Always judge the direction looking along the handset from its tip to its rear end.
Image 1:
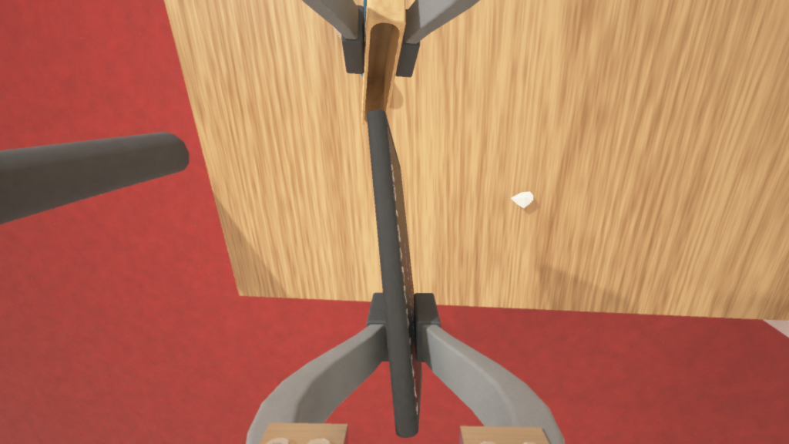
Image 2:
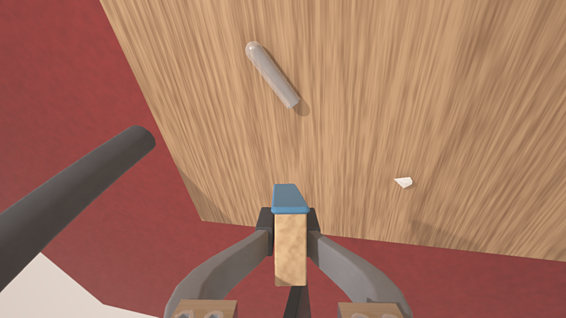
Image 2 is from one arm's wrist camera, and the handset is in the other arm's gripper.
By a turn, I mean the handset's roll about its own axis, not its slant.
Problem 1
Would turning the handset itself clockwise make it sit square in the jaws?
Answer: No
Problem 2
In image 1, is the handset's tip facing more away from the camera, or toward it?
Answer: Away
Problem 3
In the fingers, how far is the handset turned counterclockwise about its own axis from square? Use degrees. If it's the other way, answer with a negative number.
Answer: -5
